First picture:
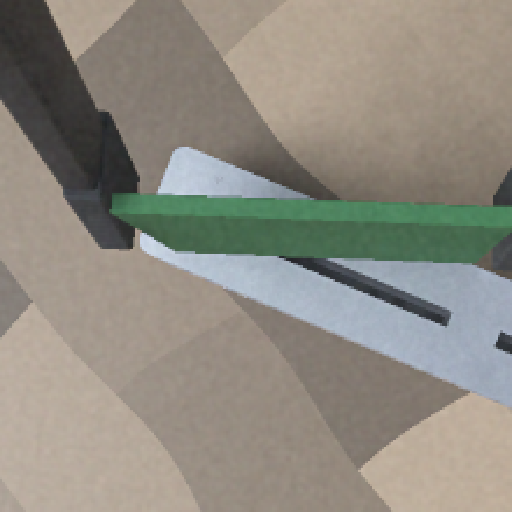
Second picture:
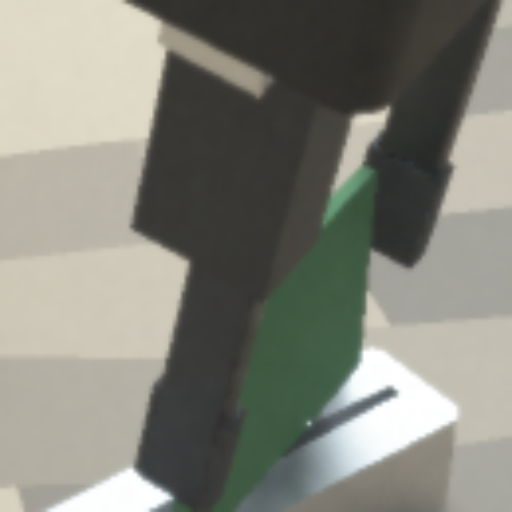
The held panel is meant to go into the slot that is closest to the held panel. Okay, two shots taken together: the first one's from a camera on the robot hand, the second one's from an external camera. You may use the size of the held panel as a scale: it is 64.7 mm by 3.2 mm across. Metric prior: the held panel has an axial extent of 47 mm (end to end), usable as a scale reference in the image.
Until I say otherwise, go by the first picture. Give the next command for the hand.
Turn the held panel 20° clockwise, as seen from its tail end. Move the held panel 3 mm left and 2 mm down in the image. Then push it straight in.
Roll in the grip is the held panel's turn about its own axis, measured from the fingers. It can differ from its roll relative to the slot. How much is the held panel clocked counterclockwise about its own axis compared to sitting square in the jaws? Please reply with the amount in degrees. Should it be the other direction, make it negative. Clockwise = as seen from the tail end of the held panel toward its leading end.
0
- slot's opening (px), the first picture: (312, 262)
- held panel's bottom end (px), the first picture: (323, 250)
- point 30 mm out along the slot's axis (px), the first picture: (302, 241)
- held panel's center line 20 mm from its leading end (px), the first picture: (318, 236)
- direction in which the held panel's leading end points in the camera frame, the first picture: [0.07, -0.07, 1.00]
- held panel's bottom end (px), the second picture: (269, 459)
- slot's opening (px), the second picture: (265, 457)
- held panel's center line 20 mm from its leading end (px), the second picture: (273, 378)
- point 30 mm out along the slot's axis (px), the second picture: (271, 334)
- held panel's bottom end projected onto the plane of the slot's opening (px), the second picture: (269, 469)
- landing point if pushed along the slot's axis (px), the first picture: (324, 252)
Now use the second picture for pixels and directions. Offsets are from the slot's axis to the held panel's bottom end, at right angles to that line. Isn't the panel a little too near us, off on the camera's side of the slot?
Yes
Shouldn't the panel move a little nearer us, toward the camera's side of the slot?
No
